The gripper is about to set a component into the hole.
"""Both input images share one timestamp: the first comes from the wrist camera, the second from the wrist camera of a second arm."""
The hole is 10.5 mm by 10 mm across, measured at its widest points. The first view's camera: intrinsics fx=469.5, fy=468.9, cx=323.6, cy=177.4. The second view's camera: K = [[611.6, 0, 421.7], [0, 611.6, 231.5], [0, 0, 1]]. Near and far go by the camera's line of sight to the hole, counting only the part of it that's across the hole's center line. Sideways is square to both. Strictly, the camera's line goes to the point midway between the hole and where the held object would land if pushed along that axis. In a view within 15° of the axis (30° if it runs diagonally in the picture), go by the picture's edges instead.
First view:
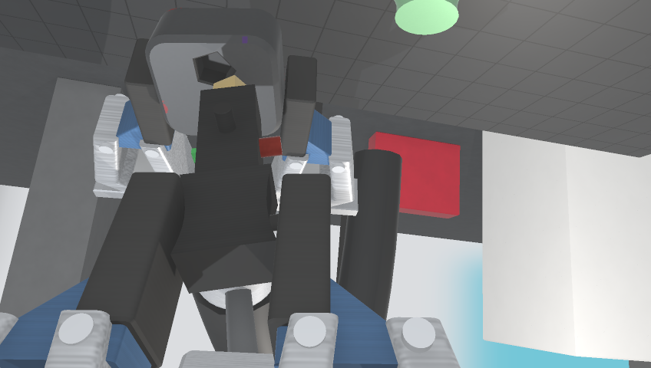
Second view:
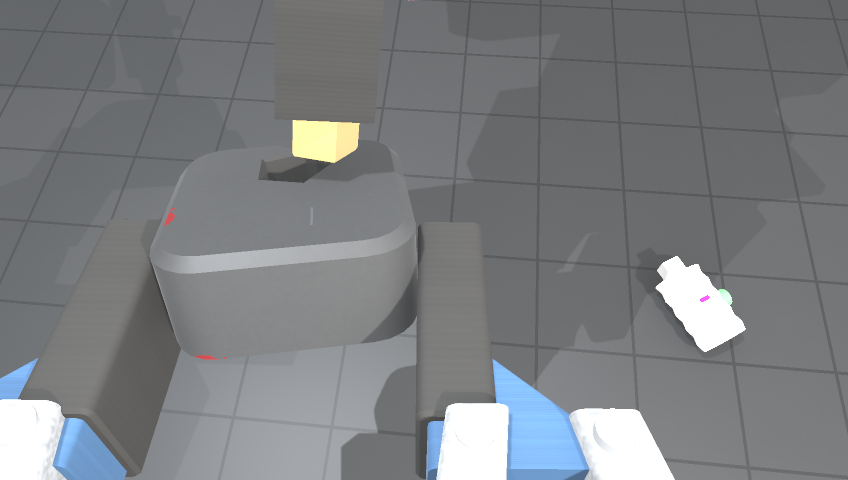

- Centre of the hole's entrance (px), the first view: (213, 70)
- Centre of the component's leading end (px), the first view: (232, 90)
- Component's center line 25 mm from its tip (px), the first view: (231, 153)
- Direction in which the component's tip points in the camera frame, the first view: [-0.13, -0.71, 0.70]
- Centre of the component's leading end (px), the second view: (321, 148)
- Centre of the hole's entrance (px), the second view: (292, 166)
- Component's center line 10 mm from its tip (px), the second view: (324, 82)
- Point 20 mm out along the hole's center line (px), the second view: (272, 35)
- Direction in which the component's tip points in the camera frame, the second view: [-0.12, 0.85, 0.52]
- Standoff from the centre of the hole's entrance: 4 mm
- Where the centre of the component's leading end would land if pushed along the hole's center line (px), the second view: (325, 173)
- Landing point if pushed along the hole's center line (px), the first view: (234, 81)
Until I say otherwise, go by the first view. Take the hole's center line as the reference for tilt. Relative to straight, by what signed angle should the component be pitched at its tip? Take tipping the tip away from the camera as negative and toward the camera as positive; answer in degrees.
+4°
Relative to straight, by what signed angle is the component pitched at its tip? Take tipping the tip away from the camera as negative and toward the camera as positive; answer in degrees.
-4°
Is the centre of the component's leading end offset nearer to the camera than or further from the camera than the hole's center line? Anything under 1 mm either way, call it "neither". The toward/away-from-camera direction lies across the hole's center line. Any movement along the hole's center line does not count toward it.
Further
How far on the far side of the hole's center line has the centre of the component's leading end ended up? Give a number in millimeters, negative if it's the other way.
1
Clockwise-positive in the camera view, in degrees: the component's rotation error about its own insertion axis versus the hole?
-3°
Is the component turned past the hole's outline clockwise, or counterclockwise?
counterclockwise
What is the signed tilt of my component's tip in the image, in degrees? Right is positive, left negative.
-8°
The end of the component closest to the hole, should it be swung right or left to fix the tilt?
It should be swung right.
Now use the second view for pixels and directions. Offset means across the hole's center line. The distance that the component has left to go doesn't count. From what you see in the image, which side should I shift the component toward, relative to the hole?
The left
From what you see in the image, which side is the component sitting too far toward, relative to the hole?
The right
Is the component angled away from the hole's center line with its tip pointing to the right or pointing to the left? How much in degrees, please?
Left, 8°
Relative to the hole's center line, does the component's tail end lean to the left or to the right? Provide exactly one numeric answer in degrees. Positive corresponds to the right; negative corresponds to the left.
8
